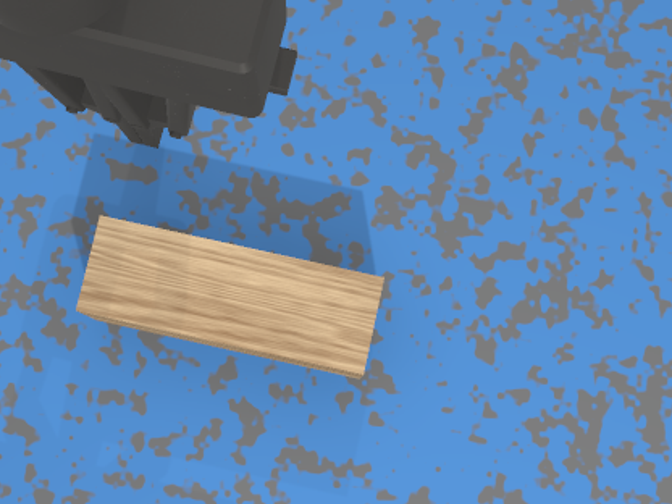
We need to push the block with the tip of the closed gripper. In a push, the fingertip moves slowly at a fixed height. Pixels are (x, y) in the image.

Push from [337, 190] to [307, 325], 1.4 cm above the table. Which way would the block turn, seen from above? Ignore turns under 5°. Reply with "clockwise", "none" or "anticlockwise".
clockwise
